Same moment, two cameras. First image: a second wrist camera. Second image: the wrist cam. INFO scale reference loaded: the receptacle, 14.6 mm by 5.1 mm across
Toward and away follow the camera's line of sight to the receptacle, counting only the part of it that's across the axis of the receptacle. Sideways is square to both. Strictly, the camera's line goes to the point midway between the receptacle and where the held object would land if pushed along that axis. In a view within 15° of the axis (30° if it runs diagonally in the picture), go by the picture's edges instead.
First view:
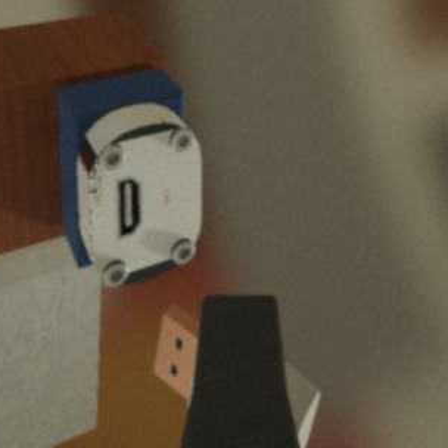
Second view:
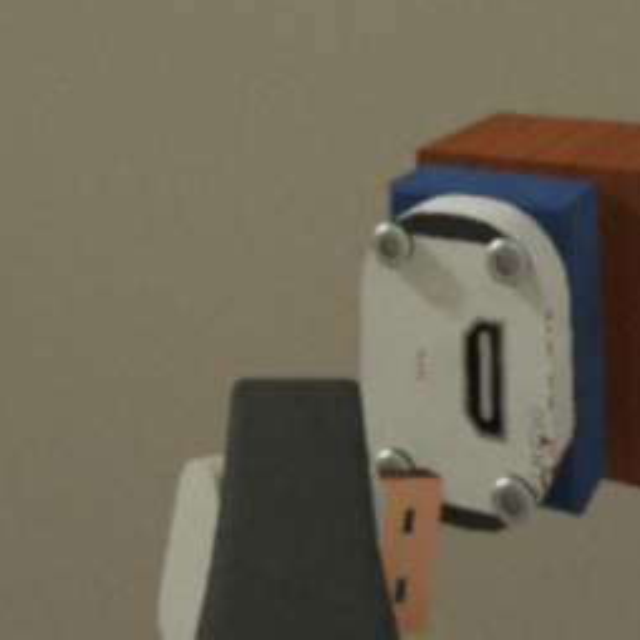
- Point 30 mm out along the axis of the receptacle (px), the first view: (175, 286)
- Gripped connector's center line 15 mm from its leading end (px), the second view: (306, 550)
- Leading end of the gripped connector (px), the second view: (423, 544)
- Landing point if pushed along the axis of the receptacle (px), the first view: (101, 207)
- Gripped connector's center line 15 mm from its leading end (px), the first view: (233, 385)
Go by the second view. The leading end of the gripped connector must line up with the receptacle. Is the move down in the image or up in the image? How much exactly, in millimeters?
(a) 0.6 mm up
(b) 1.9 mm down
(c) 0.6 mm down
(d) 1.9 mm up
d
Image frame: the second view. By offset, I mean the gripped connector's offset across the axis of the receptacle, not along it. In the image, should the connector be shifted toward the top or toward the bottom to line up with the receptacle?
Toward the top
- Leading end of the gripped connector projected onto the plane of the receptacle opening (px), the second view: (532, 401)
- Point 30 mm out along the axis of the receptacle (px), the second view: (405, 463)
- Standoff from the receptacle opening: 42.5 mm
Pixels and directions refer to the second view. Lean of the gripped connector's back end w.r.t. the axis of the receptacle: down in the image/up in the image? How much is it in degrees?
12° up
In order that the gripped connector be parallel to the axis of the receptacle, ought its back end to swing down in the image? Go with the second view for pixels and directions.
Yes
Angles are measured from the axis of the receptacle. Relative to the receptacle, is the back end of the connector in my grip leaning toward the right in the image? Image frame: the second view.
No
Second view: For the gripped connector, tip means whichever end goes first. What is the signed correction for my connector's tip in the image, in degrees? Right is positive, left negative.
-31°
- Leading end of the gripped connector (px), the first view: (165, 334)
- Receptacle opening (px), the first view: (129, 206)
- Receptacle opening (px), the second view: (483, 377)
